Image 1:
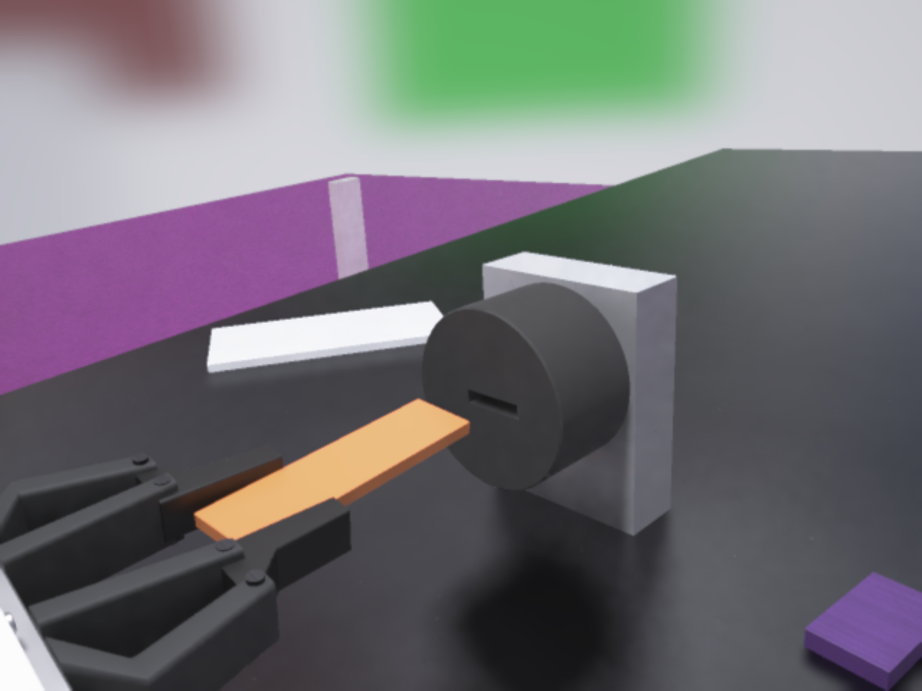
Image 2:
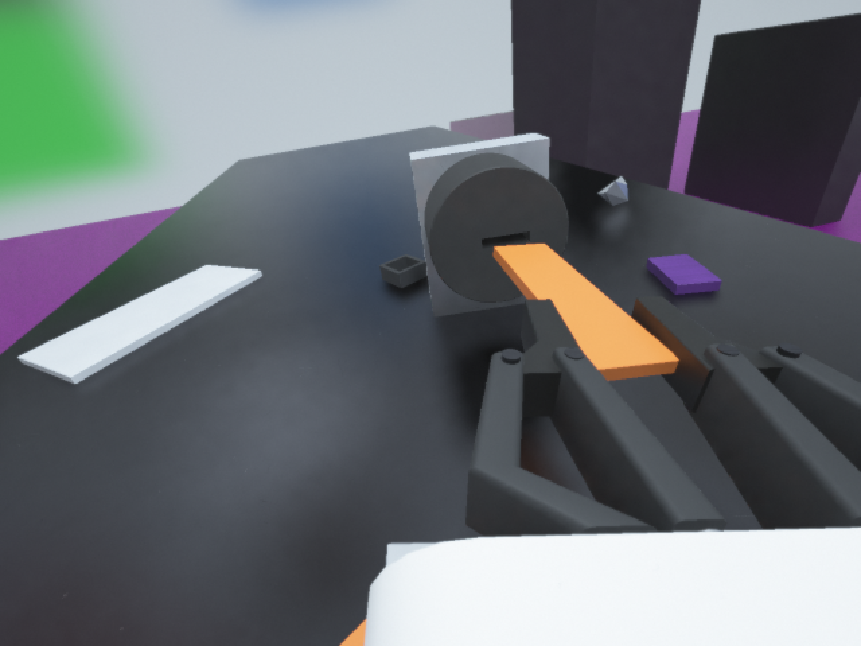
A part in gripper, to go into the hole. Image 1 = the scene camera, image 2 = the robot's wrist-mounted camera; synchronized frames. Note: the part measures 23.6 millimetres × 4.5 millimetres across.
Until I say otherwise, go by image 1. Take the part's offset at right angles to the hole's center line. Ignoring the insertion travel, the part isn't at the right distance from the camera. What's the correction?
Move it farther from the camera.
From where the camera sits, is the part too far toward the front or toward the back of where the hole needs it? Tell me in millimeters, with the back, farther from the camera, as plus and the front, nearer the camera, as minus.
-2.2 mm
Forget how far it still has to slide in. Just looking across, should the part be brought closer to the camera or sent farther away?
farther away
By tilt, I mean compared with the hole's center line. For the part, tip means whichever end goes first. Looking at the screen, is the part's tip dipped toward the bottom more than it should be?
No
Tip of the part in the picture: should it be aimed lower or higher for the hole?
lower
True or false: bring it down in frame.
True
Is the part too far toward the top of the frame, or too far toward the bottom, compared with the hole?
Too far toward the top
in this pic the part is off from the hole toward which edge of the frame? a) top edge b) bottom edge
a
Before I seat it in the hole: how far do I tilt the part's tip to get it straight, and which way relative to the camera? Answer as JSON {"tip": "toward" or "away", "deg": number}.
{"tip": "toward", "deg": 4}
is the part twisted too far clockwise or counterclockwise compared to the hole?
clockwise
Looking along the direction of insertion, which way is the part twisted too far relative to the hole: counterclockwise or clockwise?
clockwise
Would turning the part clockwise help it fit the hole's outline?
No.
